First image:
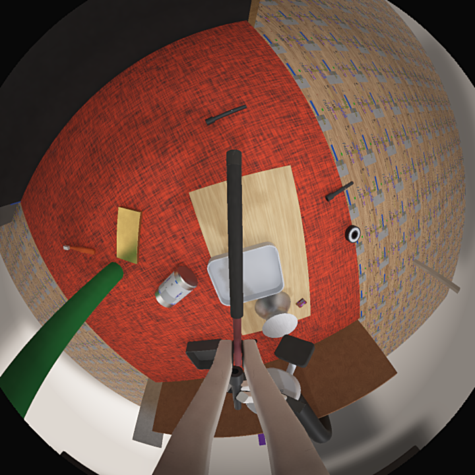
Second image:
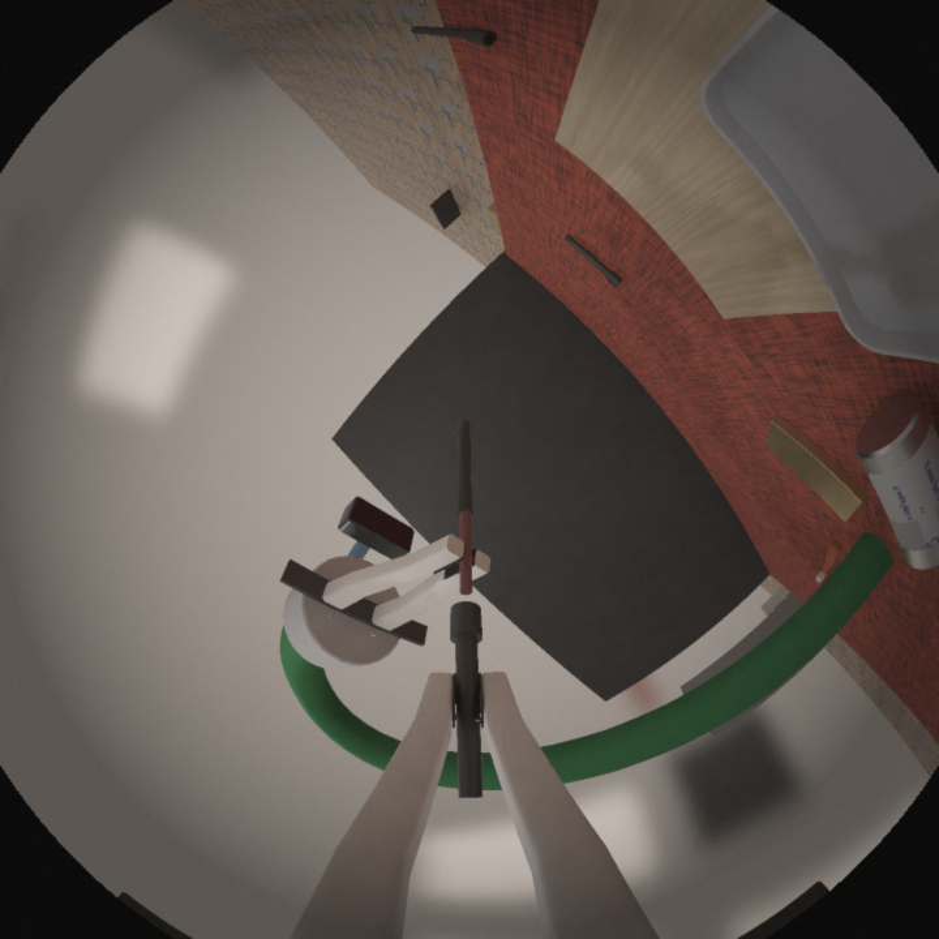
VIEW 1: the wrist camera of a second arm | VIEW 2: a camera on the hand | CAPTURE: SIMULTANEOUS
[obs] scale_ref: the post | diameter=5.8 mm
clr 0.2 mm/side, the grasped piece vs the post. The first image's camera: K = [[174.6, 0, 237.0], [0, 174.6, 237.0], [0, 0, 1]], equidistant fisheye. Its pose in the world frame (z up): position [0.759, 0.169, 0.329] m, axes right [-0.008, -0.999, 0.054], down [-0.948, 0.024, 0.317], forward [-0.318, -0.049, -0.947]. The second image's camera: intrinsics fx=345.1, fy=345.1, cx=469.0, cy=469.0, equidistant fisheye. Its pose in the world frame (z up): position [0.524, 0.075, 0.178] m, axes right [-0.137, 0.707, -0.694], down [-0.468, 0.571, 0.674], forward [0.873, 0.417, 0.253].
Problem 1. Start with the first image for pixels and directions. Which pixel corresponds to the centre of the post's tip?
(238, 363)
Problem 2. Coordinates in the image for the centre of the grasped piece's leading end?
(234, 371)
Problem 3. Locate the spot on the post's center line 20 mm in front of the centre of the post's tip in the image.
(238, 376)
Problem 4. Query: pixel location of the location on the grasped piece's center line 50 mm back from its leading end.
(237, 396)
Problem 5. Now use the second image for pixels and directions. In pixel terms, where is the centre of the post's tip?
(466, 591)
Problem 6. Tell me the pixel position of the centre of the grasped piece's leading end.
(465, 609)
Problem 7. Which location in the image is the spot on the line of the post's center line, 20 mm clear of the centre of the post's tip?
(466, 631)
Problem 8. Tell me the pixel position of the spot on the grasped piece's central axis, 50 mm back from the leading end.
(468, 719)
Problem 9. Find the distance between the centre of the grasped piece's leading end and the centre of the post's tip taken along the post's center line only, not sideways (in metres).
0.0066 m
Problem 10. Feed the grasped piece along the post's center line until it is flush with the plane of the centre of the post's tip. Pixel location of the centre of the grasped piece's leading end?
(465, 596)
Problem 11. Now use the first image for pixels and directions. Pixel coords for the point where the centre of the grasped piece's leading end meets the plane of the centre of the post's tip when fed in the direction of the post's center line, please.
(234, 366)
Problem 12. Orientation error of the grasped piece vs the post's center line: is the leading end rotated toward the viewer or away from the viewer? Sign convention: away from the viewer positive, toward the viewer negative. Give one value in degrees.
-2
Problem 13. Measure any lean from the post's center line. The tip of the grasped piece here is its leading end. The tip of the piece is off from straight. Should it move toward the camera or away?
away
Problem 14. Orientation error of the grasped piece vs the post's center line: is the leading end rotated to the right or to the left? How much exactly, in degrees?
Left, 1°
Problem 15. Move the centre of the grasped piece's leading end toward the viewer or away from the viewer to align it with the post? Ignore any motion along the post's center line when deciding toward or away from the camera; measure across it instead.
Away
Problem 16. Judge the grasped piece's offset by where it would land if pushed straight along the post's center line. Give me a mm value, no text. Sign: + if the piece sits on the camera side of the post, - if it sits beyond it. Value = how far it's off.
3.2
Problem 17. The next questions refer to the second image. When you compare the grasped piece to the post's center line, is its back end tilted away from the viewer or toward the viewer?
Toward
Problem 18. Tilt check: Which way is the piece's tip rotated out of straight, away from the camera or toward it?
The tip is rotated 2° away from the camera.
